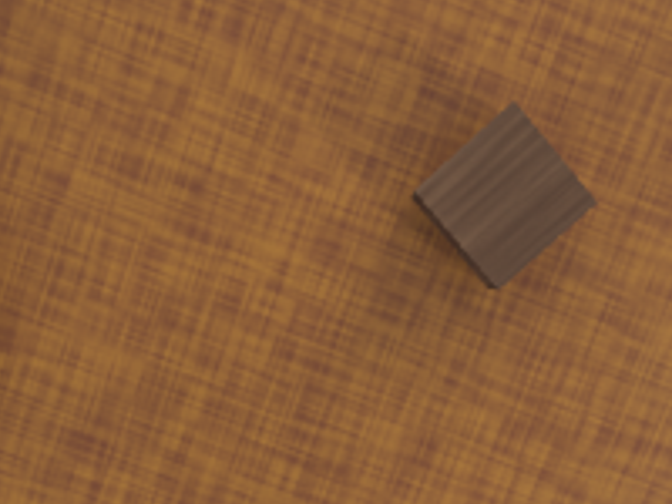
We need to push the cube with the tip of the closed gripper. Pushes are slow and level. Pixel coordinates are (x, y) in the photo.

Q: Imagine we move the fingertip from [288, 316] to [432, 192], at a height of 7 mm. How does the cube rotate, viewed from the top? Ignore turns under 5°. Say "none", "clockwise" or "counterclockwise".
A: clockwise
